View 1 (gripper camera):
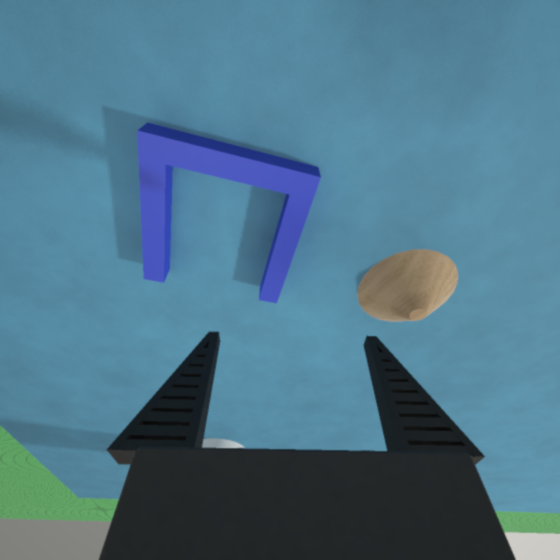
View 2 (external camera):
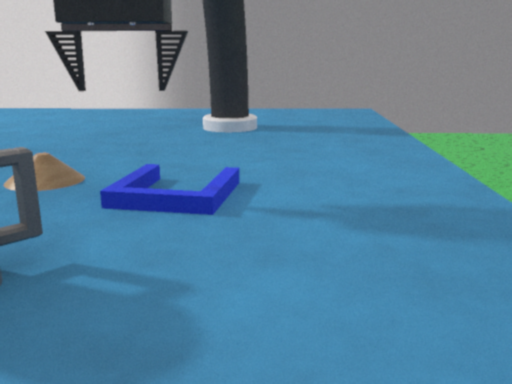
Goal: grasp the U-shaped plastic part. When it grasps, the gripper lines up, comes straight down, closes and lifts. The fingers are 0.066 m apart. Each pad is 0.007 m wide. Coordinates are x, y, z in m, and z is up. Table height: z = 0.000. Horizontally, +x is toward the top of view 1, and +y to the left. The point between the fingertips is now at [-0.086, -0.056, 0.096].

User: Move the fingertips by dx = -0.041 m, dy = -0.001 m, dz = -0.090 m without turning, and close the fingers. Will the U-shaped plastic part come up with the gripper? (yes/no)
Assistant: yes
